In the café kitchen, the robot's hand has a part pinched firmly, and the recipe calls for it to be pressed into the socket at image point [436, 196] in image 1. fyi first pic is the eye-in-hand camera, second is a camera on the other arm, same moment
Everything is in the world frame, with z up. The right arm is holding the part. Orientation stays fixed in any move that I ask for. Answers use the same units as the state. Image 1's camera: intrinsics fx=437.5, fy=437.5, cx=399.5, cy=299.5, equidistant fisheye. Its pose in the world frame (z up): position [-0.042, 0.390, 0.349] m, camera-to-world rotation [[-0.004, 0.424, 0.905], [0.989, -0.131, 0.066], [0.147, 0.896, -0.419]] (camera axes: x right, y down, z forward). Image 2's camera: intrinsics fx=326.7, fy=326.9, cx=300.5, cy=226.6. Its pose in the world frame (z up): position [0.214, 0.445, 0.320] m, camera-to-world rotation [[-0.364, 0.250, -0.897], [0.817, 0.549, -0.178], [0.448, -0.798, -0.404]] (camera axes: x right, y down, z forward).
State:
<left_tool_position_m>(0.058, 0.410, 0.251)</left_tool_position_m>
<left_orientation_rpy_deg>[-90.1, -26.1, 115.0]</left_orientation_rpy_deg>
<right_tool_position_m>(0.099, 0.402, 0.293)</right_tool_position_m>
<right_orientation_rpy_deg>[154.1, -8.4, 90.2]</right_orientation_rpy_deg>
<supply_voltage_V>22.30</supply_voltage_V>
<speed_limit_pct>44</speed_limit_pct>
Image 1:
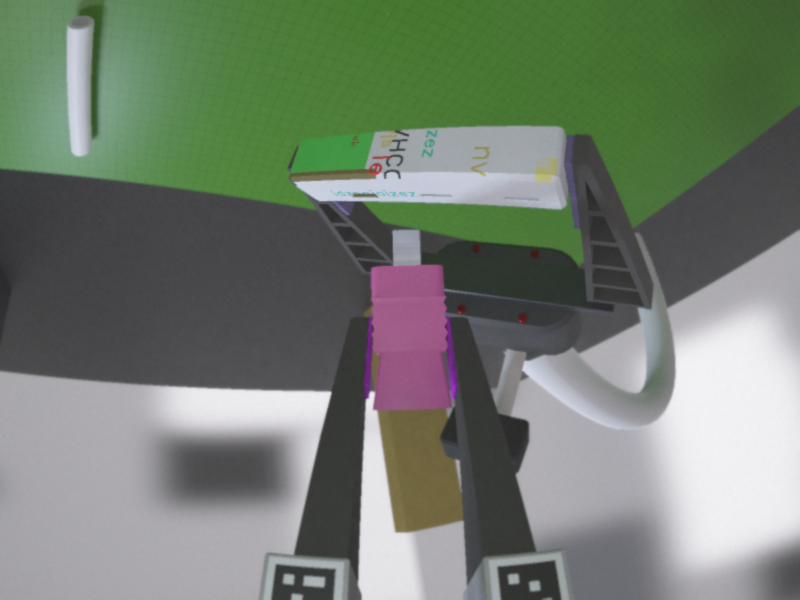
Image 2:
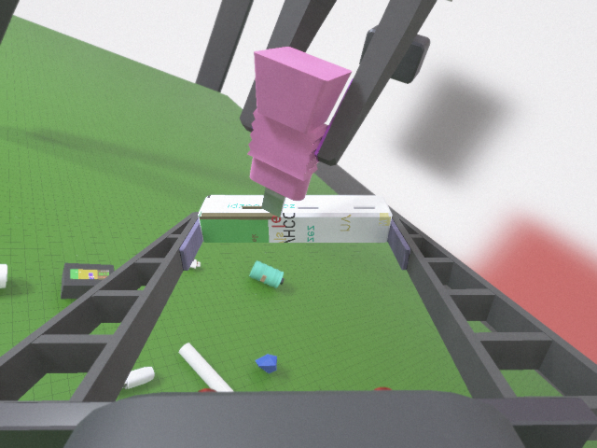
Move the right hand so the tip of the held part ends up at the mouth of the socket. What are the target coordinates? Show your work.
Now at (0.099, 0.402, 0.293)
Move by (-0.022, 0.009, 0.003)
x: 0.099 - 0.022 = 0.077
y: 0.402 + 0.009 = 0.411
z: 0.293 + 0.003 = 0.296
So: (0.077, 0.411, 0.296)
